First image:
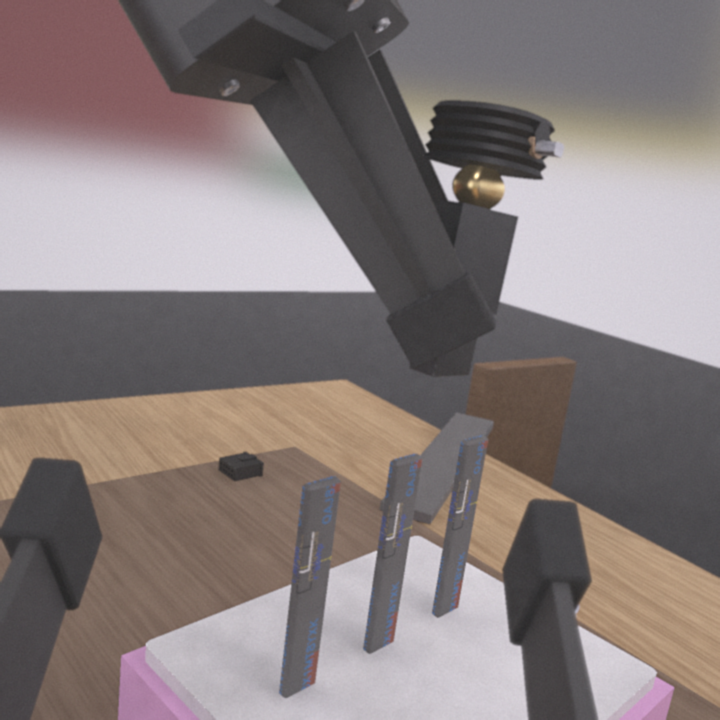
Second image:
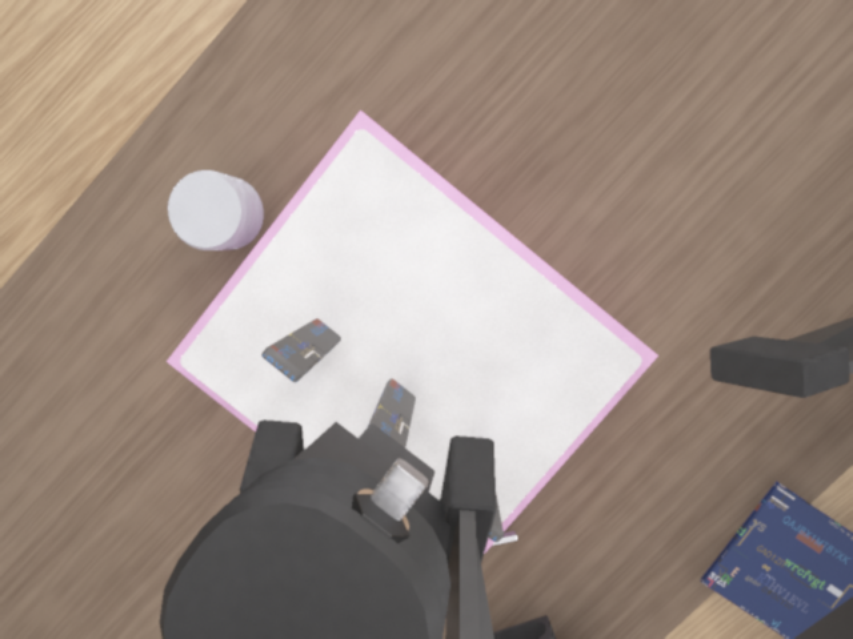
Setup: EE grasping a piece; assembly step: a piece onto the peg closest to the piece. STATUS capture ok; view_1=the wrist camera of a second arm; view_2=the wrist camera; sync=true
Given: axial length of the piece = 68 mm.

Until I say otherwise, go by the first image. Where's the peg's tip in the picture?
(406, 457)
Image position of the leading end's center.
(439, 371)
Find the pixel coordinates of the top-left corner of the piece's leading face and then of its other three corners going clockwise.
(407, 368), (444, 366), (470, 375), (434, 377)
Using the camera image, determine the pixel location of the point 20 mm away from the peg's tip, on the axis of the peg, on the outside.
(416, 390)
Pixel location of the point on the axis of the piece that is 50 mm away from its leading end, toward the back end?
(479, 183)
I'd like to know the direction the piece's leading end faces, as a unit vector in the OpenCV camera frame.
[-0.19, 0.96, 0.19]
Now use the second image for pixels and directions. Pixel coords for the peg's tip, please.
(383, 446)
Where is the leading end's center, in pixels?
(391, 463)
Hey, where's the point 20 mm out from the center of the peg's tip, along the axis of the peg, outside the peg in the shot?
(374, 474)
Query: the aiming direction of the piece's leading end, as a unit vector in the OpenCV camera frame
[0.10, -0.06, 0.99]
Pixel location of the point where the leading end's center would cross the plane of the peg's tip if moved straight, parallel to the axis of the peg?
(400, 426)
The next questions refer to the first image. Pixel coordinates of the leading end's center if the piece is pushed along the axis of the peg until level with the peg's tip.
(424, 465)
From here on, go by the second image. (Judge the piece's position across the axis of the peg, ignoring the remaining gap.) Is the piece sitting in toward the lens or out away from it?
in
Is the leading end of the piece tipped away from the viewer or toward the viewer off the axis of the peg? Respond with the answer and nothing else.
Away
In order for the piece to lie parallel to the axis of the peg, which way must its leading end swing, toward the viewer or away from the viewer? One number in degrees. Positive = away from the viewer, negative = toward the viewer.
-2
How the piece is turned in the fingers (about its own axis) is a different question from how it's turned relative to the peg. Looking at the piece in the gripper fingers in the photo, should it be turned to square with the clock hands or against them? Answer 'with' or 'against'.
against
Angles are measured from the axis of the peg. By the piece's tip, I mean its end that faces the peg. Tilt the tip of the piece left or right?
Left
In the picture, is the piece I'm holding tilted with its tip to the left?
No
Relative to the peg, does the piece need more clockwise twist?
Yes.
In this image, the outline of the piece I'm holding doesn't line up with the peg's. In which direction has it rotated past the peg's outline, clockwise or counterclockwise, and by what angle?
Counterclockwise, 3°.
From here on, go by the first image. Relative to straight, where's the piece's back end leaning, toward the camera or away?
It's leaning away from the camera.
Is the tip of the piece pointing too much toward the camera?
Yes
